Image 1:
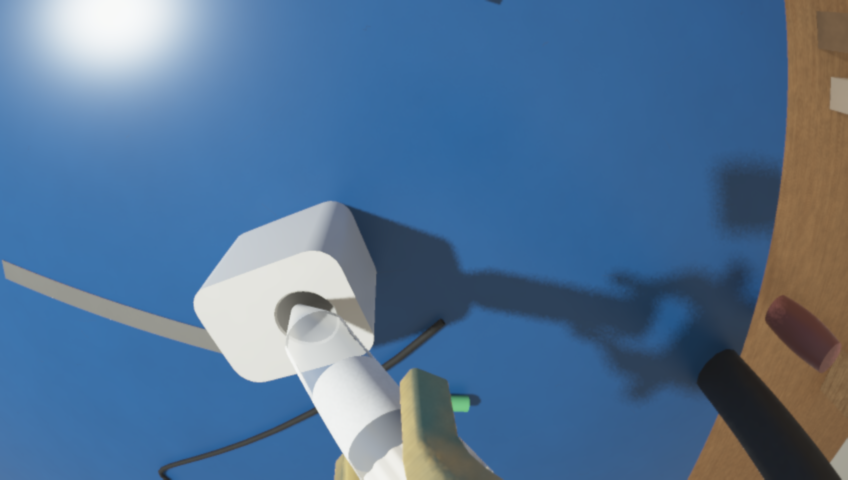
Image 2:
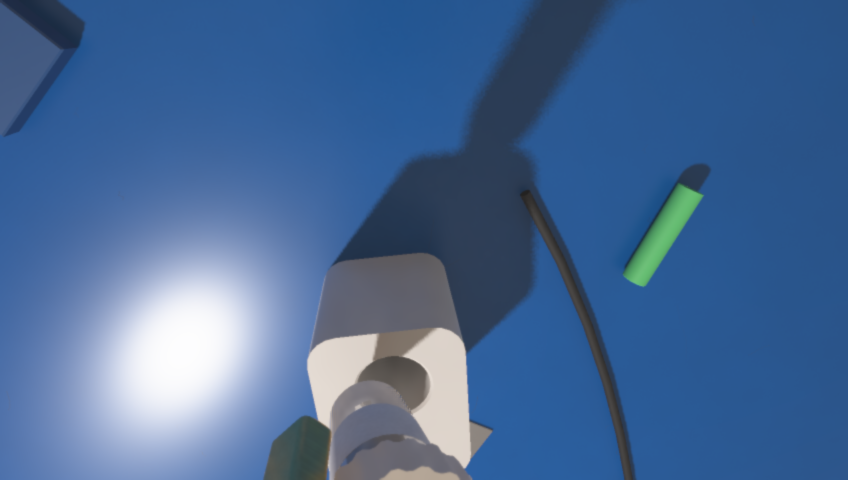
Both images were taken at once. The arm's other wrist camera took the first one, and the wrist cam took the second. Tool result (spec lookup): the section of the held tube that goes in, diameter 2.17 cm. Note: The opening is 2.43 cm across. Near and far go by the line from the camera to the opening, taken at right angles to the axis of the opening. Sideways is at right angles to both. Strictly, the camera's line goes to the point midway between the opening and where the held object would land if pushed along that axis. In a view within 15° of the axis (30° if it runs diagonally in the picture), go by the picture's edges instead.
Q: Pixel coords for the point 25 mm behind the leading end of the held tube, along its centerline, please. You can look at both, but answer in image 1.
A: [323, 349]

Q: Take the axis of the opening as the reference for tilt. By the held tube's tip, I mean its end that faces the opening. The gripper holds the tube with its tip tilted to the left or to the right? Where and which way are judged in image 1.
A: The tip is tilted to the left.

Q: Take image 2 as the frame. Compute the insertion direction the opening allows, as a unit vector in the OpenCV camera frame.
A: [-0.08, -0.41, 0.91]

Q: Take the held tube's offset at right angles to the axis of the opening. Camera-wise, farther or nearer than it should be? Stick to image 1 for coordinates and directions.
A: Nearer

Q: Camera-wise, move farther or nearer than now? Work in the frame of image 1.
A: Farther

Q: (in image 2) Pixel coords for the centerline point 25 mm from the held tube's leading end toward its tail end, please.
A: [370, 426]

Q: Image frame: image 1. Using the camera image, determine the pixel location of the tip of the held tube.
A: [298, 310]

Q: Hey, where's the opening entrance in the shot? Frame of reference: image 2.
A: [393, 387]

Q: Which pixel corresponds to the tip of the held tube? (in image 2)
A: [363, 402]

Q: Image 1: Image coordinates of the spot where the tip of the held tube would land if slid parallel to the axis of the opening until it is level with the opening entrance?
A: [302, 297]

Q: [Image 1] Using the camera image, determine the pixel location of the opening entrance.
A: [306, 319]

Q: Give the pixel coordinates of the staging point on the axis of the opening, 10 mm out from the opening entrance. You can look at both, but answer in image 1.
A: [302, 334]

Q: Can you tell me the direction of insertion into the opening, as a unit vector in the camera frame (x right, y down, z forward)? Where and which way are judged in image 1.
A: [-0.08, -0.41, 0.91]

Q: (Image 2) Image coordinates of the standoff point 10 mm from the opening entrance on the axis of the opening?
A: [394, 409]

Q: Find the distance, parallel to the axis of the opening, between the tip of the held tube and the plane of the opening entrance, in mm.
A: 8.8 mm

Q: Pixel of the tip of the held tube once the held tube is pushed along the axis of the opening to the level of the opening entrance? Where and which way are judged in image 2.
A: [364, 383]
